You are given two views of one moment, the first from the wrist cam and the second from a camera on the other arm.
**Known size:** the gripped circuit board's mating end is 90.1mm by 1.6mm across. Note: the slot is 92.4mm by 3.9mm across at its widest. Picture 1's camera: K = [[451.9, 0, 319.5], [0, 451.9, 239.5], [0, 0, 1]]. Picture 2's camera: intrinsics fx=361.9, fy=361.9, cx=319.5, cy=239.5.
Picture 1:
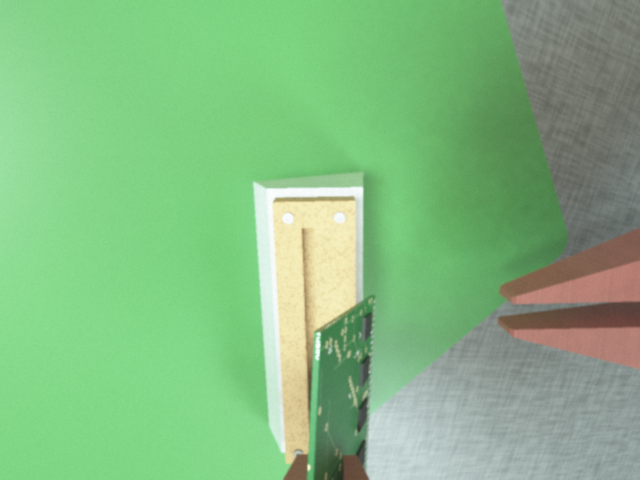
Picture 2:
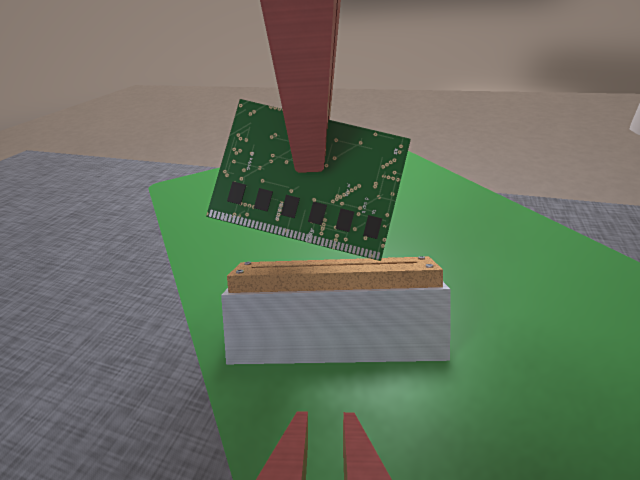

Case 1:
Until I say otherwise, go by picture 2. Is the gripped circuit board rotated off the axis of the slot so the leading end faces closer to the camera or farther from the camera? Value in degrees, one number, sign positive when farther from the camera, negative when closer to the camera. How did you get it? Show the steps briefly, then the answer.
If it were straight, the gripped circuit board would be seen about 80° from end-on
It's seen about 94° from end-on
Its rear end leans 94 - 80 = 14° farther from the camera, so its leading end points closer to the camera
Answer: -14
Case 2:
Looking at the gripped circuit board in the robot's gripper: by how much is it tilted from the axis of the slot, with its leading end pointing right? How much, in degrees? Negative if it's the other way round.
-17
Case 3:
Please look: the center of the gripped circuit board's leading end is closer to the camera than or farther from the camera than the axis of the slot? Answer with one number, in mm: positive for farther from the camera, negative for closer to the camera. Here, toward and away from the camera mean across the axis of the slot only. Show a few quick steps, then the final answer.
Picture 2: leading end at (292, 238), slot at (333, 264)
Picture 1: leading end at (366, 422), slot at (311, 345)
Let g be the gap along the axis, d the offset away from picture 2's camera, and s the offset to the right in picture 2
s ≈ -20.8 mm
In picture 2 it looks 13.5 mm out along the axis: 0.97 g + 0.25 d + 0.01 s = 13.5
In picture 1 it looks 22.0 mm across the axis (right is positive): -0.98 d - 0.18 s = 22.0
Solving: g = 18.9 mm, d = -18.6 mm
Answer: -18.6
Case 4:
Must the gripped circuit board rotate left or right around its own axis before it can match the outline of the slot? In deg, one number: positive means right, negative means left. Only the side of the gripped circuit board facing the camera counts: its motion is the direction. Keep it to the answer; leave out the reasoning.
1
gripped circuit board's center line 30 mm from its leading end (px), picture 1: (345, 463)
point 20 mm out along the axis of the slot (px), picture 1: (308, 376)
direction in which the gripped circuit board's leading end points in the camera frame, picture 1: [0.30, -0.01, 0.95]
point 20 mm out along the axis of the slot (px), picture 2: (331, 229)
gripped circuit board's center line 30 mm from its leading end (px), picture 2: (307, 181)
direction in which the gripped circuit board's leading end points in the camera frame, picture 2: [-0.25, 0.96, -0.08]
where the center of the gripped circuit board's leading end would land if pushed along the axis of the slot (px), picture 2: (294, 275)
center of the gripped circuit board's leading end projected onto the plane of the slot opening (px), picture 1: (363, 389)
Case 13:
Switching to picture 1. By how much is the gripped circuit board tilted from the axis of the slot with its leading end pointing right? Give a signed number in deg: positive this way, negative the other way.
16
